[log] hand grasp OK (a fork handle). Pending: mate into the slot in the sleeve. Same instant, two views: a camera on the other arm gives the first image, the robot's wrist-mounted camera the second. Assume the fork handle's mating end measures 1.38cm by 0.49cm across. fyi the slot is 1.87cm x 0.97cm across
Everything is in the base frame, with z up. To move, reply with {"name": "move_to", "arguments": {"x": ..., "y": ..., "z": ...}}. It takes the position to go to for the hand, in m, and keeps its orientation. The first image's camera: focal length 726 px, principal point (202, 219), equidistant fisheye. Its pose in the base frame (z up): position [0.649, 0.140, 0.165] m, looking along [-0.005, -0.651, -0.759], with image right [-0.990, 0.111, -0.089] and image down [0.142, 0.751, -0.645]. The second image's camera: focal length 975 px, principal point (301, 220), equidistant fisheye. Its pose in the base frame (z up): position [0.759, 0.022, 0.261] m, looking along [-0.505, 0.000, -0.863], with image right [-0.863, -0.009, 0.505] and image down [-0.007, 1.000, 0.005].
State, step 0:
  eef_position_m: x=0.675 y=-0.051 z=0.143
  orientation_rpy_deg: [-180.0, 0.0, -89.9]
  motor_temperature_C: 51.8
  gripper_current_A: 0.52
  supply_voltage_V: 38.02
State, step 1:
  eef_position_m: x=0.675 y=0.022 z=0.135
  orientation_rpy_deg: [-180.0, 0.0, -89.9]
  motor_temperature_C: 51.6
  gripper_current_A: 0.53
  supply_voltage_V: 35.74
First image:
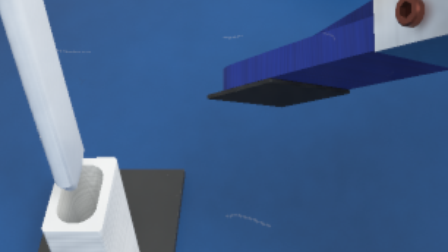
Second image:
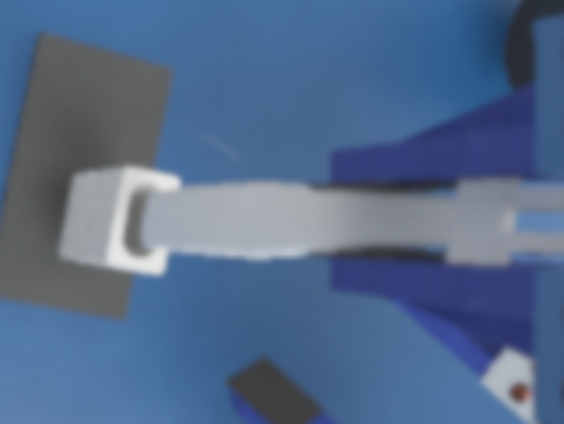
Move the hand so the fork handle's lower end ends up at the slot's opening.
{"name": "move_to", "arguments": {"x": 0.674, "y": 0.022, "z": 0.130}}

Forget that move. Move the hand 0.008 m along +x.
{"name": "move_to", "arguments": {"x": 0.683, "y": 0.022, "z": 0.135}}

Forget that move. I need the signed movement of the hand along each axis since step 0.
x=0.000 y=0.073 z=-0.008

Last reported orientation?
[-180.0, 0.0, -89.9]
